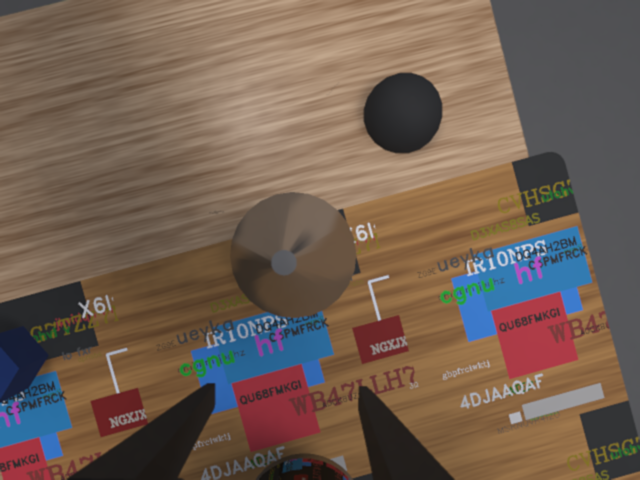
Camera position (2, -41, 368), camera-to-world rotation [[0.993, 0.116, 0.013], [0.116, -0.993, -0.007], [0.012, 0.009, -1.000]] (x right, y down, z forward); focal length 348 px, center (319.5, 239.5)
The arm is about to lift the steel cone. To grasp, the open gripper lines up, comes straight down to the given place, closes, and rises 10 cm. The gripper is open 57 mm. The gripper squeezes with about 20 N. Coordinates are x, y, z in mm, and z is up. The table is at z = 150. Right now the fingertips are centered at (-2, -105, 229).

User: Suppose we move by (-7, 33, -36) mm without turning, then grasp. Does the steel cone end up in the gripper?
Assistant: No

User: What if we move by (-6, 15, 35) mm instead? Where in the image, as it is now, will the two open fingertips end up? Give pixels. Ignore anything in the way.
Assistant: (167, 395) and (358, 398)

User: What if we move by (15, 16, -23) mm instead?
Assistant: (266, 343) and (388, 345)

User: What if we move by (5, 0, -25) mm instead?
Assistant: (242, 371) and (363, 374)

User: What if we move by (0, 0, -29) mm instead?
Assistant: (233, 367) and (350, 369)

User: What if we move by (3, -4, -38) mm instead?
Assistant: (243, 368) and (355, 370)

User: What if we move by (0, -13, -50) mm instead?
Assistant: (239, 376) and (344, 378)

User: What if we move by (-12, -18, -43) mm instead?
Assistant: (211, 389) and (320, 391)

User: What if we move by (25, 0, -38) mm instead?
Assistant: (285, 366) and (397, 369)
